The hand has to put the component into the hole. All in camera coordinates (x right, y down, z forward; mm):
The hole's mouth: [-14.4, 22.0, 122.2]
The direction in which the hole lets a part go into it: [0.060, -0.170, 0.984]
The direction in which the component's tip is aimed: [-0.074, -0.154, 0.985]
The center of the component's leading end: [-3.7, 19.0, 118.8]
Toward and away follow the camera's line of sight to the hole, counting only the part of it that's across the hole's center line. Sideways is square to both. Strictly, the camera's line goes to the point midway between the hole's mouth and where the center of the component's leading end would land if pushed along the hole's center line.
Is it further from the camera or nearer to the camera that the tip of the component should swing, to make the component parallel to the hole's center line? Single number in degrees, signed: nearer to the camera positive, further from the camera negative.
+4

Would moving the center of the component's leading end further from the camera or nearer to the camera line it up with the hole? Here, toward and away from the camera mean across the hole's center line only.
Further

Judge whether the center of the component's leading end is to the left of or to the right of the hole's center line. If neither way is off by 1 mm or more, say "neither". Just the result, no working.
Right

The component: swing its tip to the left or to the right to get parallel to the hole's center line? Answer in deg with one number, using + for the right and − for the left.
+7
